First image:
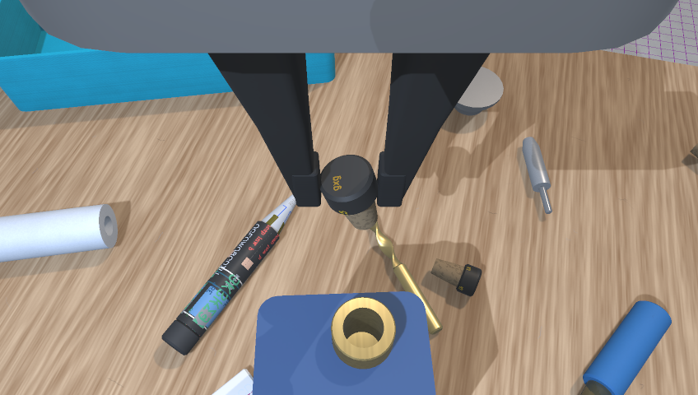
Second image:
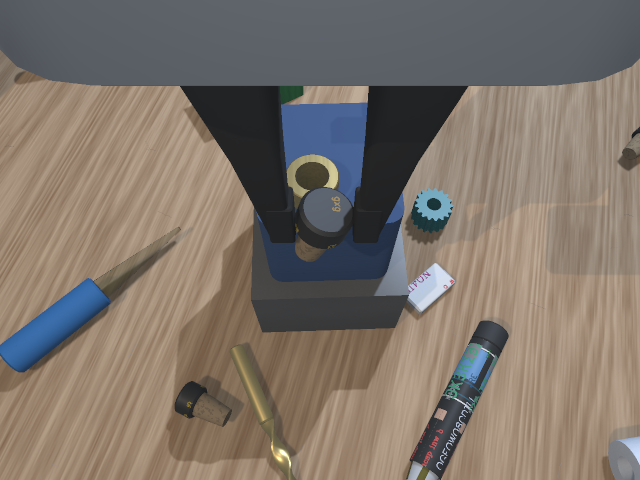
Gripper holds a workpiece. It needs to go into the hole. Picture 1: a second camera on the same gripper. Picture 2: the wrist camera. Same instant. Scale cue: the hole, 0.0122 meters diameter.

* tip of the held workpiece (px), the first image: (364, 217)
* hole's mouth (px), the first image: (363, 327)
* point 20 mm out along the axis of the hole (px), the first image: (364, 303)
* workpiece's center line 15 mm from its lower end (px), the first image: (353, 193)
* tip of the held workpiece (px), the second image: (308, 249)
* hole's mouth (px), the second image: (312, 175)
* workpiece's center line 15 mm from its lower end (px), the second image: (319, 226)
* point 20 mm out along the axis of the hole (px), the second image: (311, 141)
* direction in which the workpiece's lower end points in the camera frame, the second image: [-0.24, 0.46, 0.85]
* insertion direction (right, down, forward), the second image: [0.00, 0.46, 0.89]
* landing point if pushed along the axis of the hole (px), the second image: (309, 259)
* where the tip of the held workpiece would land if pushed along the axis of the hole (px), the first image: (363, 230)
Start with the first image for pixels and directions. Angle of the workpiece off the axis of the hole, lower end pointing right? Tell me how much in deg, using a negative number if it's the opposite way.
14
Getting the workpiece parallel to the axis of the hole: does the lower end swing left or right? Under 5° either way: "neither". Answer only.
left
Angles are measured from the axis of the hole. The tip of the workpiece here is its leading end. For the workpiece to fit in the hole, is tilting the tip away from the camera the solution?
No
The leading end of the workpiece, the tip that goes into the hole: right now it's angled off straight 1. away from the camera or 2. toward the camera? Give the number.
1
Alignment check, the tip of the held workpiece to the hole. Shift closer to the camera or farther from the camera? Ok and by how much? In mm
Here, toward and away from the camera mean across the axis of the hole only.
32.8 mm closer
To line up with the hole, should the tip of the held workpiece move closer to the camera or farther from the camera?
closer
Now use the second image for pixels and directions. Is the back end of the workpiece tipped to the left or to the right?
right
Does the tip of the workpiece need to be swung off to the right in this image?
Yes.
